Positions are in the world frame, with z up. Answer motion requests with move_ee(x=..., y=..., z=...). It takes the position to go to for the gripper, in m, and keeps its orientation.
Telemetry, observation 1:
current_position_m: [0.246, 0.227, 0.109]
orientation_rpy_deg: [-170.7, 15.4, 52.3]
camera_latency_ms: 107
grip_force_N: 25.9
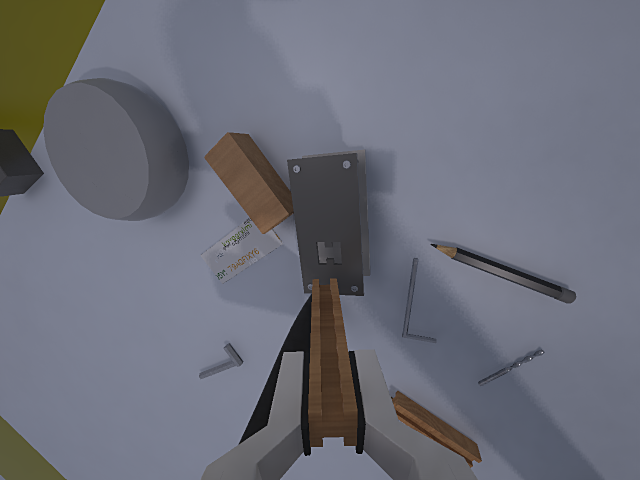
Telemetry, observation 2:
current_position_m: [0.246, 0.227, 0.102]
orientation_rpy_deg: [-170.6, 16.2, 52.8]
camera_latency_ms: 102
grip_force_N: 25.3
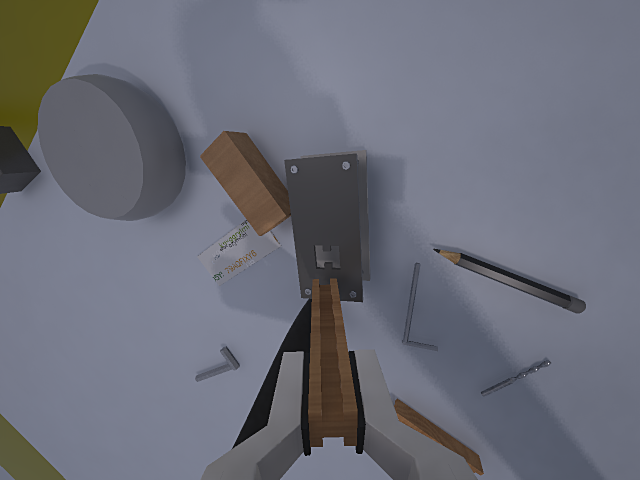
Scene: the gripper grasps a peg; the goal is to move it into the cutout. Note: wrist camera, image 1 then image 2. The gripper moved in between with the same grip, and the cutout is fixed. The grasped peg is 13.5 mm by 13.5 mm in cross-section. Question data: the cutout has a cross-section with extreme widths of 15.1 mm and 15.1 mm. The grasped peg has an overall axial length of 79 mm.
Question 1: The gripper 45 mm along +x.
move_ee(x=0.291, y=0.227, z=0.102)

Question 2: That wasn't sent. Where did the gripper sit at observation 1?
[0.246, 0.227, 0.109]
